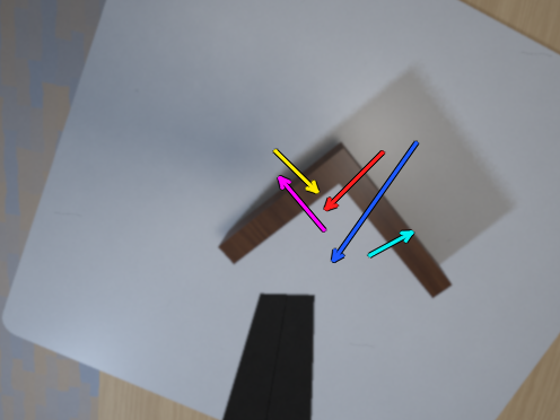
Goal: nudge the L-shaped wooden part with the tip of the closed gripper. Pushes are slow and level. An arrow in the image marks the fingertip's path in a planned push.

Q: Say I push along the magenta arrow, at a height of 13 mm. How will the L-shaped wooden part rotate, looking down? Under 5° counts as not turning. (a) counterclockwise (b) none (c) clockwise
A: c
